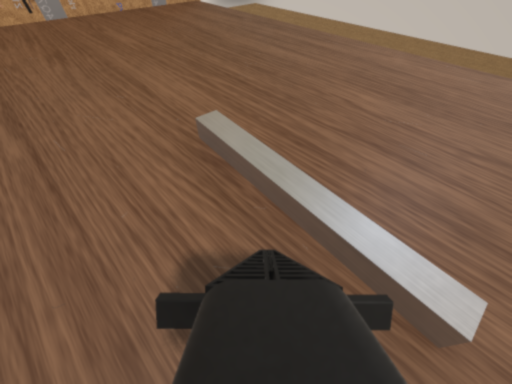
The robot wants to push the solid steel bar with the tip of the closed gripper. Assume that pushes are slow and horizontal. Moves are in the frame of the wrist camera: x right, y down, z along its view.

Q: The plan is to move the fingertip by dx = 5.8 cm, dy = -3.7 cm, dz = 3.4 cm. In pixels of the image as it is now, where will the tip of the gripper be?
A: (337, 201)

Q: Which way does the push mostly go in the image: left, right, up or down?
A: right

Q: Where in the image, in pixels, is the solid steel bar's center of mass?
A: (291, 190)

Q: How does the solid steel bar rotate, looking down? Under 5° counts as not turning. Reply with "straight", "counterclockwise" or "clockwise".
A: counterclockwise
